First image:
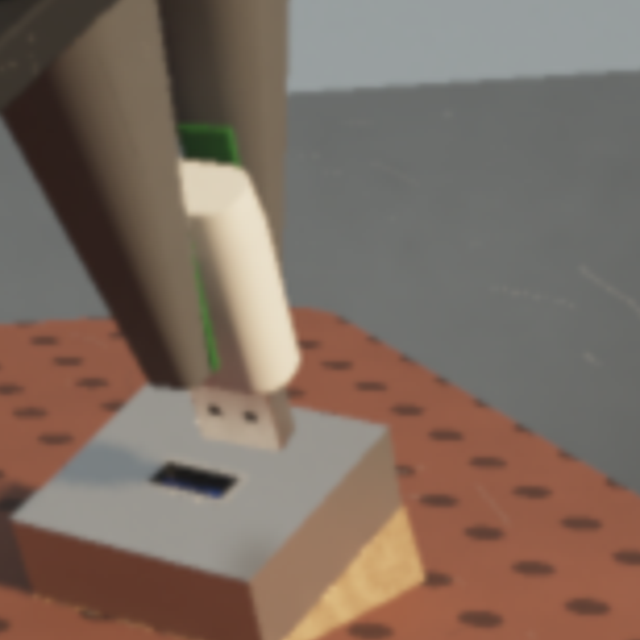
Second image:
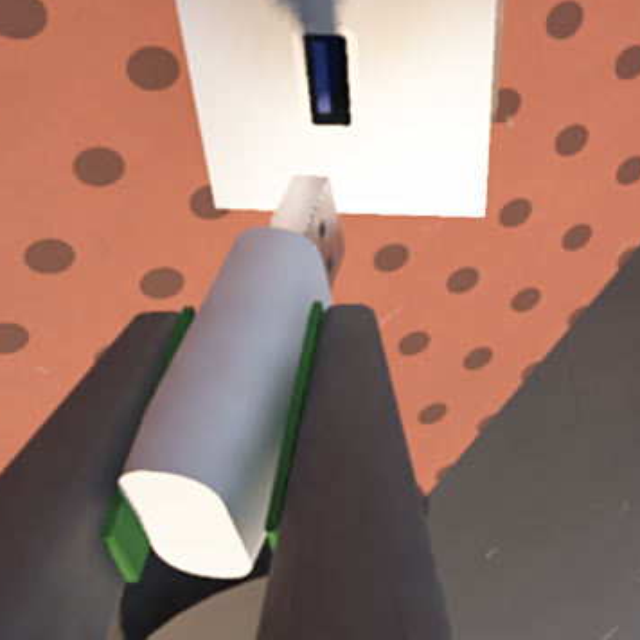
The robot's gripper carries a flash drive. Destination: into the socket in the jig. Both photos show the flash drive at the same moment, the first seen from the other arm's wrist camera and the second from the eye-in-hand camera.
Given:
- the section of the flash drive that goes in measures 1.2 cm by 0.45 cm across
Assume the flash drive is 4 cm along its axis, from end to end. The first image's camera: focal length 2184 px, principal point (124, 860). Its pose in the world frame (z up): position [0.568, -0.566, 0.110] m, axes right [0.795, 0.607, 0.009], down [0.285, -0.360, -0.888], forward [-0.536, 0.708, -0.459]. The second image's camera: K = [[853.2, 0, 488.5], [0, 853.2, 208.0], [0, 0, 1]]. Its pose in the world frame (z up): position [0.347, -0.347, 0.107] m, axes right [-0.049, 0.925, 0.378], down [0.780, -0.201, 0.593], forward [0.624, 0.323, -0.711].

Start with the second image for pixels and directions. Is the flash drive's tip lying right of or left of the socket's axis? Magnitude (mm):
Right, 2.7 mm

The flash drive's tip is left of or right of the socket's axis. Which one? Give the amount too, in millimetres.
Right, 2.7 mm

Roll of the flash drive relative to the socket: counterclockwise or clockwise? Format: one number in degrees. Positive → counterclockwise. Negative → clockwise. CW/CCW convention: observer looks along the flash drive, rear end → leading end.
+5

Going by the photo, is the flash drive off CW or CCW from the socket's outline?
It's off 5° CCW.

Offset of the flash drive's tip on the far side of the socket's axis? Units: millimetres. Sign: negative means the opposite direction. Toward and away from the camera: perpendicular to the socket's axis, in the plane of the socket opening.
+11.3

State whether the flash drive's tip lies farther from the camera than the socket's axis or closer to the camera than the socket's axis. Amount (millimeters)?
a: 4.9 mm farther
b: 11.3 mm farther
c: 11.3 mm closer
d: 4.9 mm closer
b

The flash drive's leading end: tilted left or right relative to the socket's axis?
Right

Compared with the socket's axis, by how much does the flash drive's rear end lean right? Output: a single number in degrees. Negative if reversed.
-7

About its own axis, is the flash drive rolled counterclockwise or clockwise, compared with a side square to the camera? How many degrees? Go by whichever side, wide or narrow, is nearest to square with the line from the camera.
Counterclockwise, 26°

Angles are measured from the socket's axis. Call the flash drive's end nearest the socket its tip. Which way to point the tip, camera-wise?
Away from the camera.

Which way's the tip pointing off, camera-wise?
Toward the camera.
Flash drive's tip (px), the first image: (249, 434)
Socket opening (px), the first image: (193, 480)
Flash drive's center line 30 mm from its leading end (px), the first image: (198, 253)
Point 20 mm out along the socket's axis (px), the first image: (164, 356)
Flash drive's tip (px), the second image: (320, 212)
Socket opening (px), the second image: (328, 81)
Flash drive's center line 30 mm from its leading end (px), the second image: (230, 428)
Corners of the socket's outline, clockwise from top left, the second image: (301, 32), (347, 34), (352, 127), (310, 125)
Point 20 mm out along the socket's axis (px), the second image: (301, 183)
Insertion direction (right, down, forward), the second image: [-0.01, -0.63, 0.78]
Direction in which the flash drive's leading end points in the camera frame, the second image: [0.13, -0.66, 0.74]
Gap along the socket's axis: 10.4 mm
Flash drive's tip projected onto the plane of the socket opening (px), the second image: (332, 161)
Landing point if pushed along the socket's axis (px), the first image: (262, 498)

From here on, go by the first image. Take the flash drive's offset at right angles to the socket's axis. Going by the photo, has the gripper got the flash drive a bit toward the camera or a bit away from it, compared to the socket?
A bit toward the camera, 7.9 mm.

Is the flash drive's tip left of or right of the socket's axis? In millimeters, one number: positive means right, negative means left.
+8.6
